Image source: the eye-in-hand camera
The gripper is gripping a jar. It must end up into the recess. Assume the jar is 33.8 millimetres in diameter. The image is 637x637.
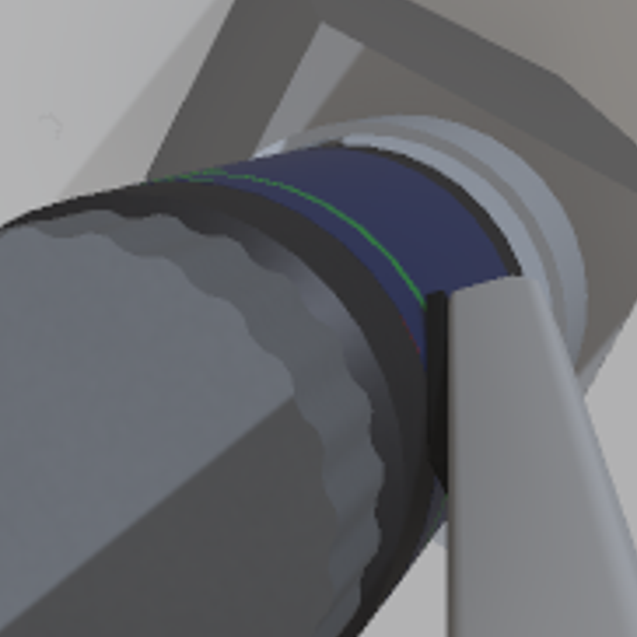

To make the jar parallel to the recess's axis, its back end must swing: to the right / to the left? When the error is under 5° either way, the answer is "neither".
neither

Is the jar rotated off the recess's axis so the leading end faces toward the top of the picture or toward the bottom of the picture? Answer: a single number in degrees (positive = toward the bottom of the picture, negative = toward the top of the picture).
0

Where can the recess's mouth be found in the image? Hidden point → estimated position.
(364, 323)

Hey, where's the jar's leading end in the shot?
(350, 330)

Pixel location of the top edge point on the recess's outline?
(364, 135)

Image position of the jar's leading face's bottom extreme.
(350, 492)

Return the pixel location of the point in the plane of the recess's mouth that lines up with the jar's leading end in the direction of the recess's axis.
(366, 319)
